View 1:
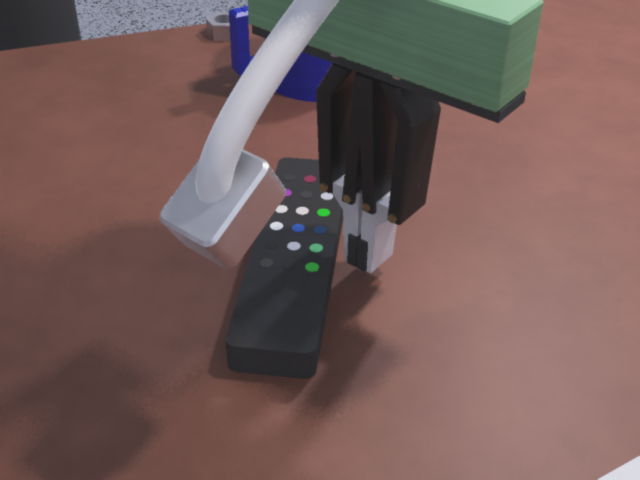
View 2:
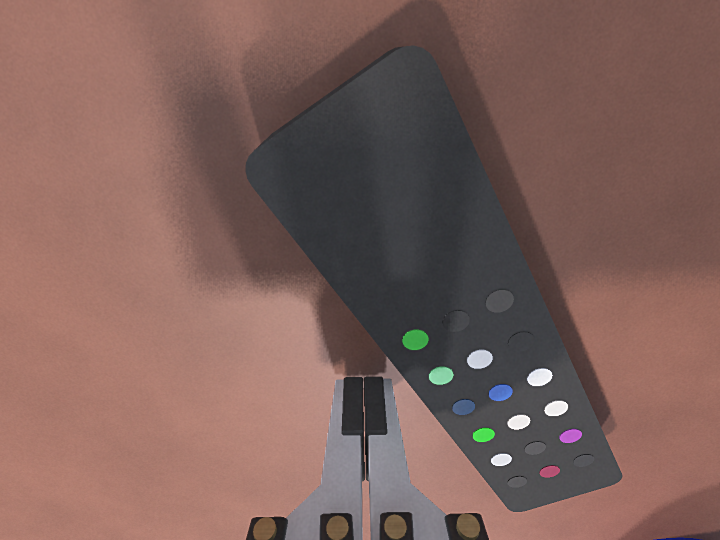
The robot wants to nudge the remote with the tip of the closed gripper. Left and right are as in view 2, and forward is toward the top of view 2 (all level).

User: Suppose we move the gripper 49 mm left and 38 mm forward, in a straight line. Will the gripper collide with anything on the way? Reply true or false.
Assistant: false
